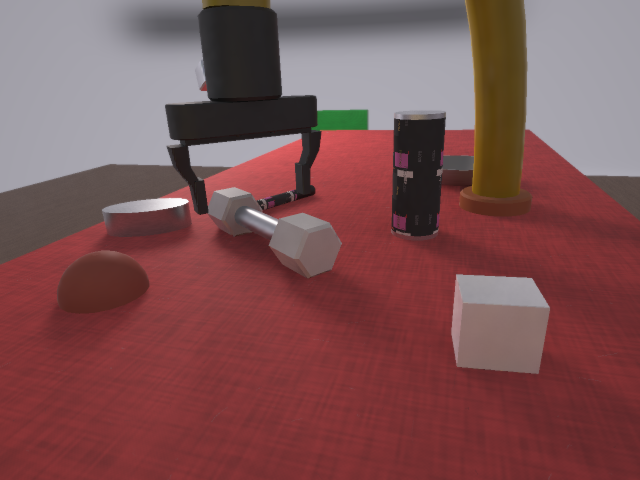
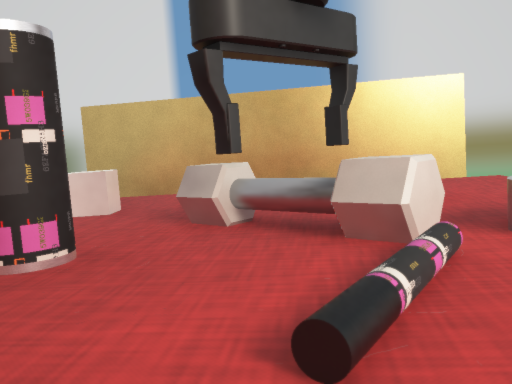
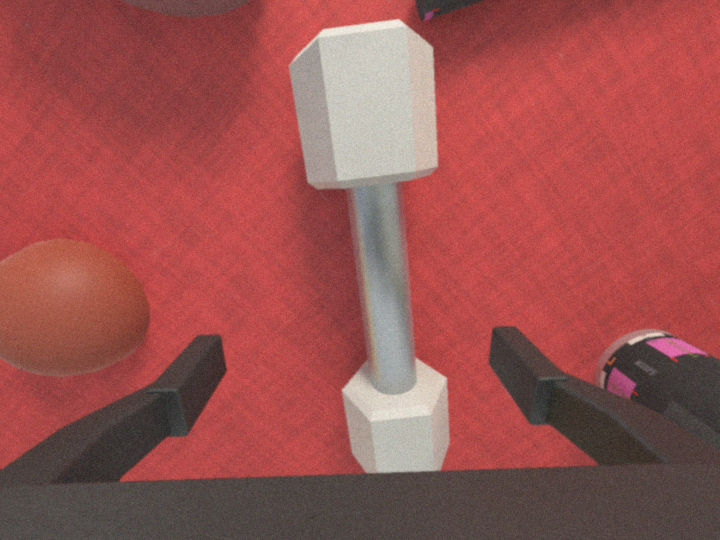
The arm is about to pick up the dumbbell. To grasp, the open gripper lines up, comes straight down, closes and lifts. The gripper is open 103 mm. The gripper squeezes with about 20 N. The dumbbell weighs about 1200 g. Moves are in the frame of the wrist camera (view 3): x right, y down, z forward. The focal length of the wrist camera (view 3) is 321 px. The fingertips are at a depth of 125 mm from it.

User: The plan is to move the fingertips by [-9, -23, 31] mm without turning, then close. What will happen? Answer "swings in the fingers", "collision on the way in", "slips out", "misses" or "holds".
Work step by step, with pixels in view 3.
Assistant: Open fingertips: [232, 289] and [444, 283]
Their height above the table: 19 mm
Way in: clear.
The fingers overlap it by 17 mm from their tips.
Width at the pads: 23 mm
Once gripped, the pads press on it head-on.
Weight: about 1200 g
Center of mass: [384, 290], 1 mm horizontally from the middle of where it's gripped
The pads can hold that.
Answer: holds
